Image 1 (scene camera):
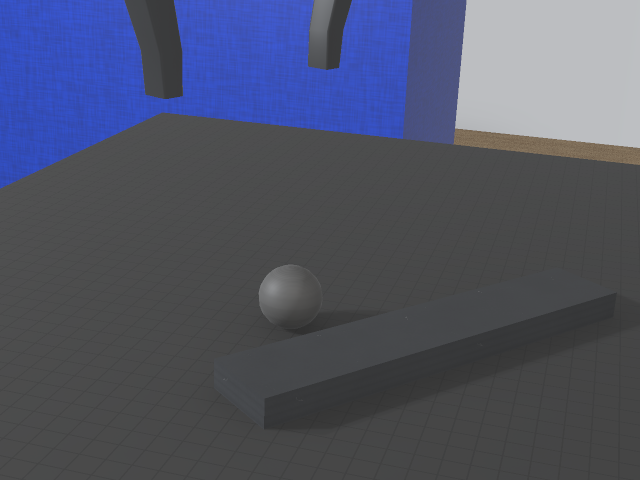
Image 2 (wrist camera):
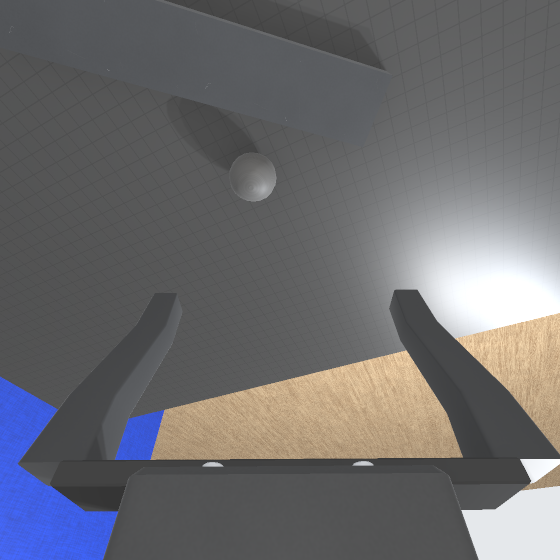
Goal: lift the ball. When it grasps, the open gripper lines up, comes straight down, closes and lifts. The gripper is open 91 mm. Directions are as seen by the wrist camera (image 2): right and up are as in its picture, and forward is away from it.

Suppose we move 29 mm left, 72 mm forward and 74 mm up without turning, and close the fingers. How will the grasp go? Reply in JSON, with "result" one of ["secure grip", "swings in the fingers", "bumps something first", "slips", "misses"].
{"result": "secure grip"}

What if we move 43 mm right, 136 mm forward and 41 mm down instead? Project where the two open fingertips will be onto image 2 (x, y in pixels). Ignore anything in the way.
[279, 340] and [387, 339]

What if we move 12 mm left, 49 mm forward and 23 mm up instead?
[185, 258] and [341, 255]
